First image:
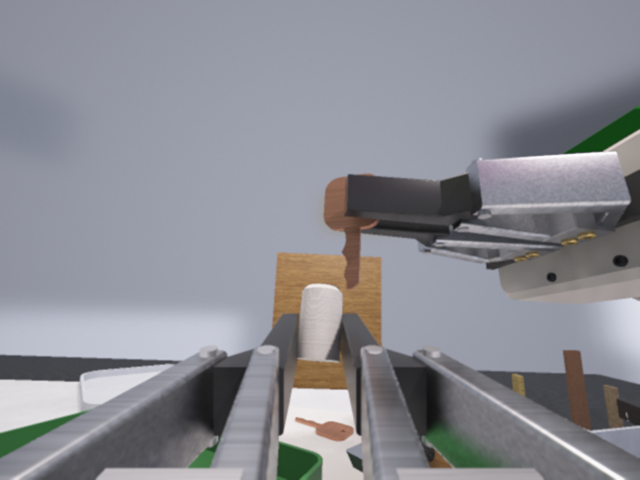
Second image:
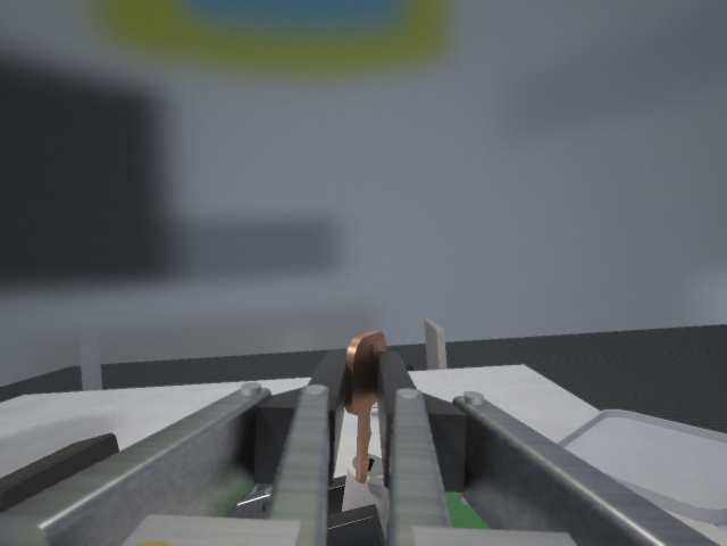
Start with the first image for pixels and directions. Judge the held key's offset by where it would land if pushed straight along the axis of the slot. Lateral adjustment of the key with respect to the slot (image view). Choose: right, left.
Left
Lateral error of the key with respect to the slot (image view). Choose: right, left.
Right
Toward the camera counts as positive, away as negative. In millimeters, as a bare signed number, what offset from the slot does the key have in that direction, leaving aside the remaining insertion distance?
1.3
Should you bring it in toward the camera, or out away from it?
Out away from it
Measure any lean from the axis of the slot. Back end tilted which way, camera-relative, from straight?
Toward the camera.
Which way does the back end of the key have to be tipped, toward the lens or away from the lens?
Away from the lens
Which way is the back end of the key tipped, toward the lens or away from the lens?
Toward the lens
